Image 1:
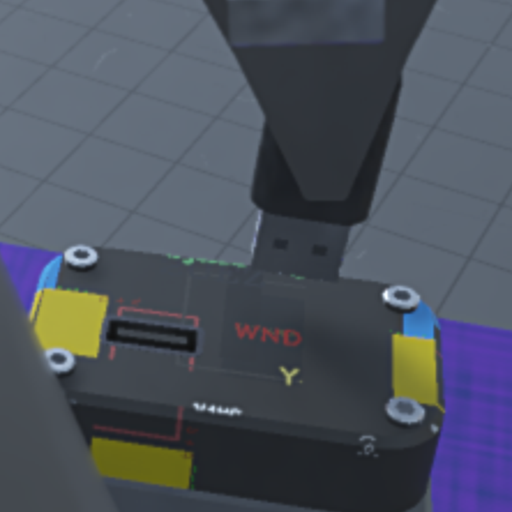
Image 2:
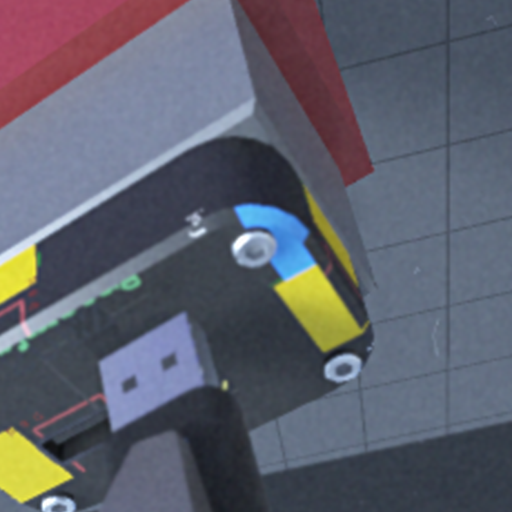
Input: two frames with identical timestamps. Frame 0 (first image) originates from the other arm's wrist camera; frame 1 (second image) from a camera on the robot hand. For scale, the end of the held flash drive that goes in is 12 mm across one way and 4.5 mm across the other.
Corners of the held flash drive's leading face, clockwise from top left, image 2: (97, 361), (185, 309), (205, 331), (119, 380)

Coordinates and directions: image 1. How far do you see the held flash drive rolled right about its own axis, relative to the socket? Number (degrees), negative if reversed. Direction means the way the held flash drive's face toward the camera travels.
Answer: -0.3

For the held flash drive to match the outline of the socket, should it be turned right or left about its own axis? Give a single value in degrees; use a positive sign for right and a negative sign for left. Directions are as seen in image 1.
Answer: +0.3

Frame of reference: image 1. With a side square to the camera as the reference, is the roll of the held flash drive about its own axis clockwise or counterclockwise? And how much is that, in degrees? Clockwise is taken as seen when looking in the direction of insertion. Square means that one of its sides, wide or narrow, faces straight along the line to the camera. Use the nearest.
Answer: 5.6 degrees counterclockwise
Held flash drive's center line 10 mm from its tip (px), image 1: (306, 213)
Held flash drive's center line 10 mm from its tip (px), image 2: (166, 412)

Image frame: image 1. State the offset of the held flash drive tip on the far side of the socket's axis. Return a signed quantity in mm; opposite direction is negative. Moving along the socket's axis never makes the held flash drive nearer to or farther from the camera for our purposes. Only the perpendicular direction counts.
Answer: +13.2

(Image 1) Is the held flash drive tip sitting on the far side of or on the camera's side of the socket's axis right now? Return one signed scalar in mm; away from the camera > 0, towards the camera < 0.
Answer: +13.2
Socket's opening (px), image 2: (87, 434)

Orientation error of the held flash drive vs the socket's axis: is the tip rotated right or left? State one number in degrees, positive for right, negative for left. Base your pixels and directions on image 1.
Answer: -2.7

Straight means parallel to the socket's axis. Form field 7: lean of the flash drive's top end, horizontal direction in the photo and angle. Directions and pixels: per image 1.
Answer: Right, 2.7°
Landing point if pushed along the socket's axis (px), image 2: (147, 314)

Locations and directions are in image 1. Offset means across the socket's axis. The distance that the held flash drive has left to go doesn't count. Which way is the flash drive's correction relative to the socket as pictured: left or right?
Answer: Left

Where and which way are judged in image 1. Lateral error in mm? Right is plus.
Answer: 18.0 mm
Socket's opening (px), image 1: (151, 335)
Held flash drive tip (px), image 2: (151, 346)
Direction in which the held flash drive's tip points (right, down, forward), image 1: [0.01, 0.76, 0.65]
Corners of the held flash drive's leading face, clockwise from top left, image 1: (251, 248), (338, 263), (337, 284), (249, 269)
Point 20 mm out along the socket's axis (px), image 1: (163, 221)
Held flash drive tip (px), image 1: (293, 266)
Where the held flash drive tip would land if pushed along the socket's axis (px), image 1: (289, 295)
